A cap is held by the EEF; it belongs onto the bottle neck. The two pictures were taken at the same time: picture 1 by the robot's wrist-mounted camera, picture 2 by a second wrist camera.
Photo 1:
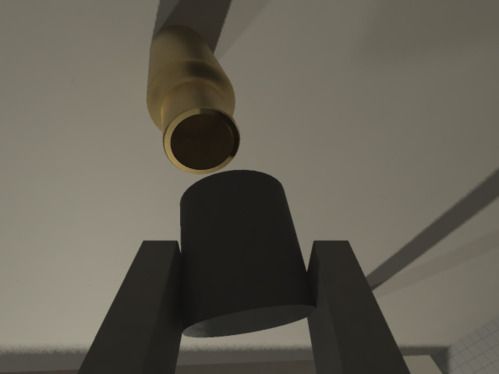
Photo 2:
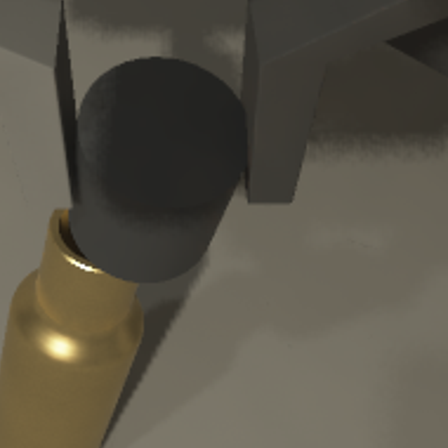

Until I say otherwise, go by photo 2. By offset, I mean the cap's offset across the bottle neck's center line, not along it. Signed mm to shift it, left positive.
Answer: 6.2 mm
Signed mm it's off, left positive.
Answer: -6.2 mm
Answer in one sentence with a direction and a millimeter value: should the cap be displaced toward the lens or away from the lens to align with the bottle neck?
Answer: It should be displaced 7.6 mm away from the lens.
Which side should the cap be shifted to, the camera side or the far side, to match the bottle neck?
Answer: The far side, 7.6 mm.
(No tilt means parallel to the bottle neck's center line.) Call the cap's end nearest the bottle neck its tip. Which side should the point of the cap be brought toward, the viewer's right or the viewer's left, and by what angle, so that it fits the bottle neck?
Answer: The viewer's left, 2°
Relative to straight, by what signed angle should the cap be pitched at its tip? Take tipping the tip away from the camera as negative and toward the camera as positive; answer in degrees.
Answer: +17°
